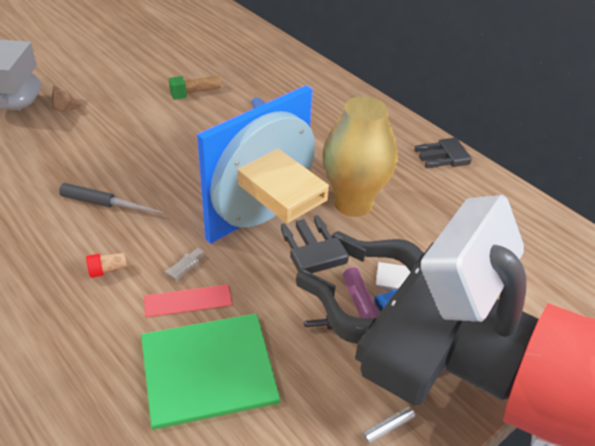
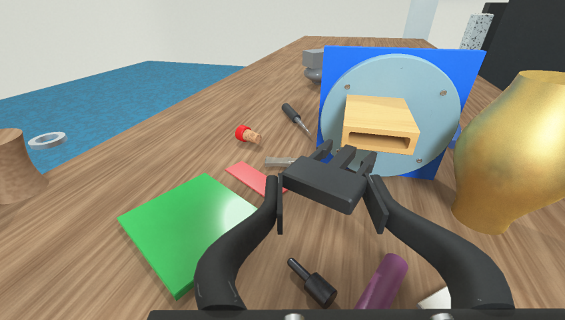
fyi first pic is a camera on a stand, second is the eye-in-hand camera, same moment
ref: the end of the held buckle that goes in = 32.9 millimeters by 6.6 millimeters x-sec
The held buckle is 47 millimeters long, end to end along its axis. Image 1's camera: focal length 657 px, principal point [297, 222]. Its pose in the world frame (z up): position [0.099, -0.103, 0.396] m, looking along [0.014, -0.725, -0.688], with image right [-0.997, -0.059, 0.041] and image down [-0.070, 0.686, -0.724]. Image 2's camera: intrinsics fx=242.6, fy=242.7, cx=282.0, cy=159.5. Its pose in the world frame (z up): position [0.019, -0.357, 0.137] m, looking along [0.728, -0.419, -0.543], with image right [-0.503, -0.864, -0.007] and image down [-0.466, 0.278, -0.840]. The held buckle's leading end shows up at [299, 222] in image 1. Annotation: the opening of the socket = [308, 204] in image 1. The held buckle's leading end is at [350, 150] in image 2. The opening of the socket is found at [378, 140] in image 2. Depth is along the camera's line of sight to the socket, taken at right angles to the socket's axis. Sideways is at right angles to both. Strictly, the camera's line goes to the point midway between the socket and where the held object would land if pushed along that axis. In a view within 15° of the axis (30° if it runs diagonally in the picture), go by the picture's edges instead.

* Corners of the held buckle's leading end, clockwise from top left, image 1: [280, 223], [318, 214], [317, 221], [280, 230]
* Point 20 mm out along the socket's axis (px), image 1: [326, 218]
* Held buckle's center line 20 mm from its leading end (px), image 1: [310, 240]
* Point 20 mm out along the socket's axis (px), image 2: [380, 158]
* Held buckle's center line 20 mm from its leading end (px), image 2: [336, 166]
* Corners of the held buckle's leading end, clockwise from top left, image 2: [328, 138], [377, 152], [375, 162], [327, 148]
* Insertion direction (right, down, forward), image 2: [0.25, -0.53, 0.81]
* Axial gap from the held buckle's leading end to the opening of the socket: 7.0 mm
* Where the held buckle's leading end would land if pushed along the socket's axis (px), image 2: [351, 144]
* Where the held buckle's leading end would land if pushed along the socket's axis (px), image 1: [293, 217]
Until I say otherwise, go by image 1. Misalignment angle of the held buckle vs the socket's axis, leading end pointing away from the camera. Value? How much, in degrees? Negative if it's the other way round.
13
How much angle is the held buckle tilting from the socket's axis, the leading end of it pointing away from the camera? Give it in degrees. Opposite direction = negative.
13
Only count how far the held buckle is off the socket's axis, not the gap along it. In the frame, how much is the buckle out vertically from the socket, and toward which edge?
14.5 mm, toward the bottom edge
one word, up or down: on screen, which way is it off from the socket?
down
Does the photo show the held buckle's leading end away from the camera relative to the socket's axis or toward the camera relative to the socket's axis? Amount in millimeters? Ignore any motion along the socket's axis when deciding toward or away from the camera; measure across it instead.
Toward, 5.2 mm
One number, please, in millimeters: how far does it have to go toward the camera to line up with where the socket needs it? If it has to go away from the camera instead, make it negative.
-5.2 mm
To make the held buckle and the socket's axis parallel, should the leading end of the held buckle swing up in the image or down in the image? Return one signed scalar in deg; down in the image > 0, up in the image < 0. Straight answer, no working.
16
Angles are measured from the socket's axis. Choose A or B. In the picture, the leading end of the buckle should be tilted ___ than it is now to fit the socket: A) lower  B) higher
A
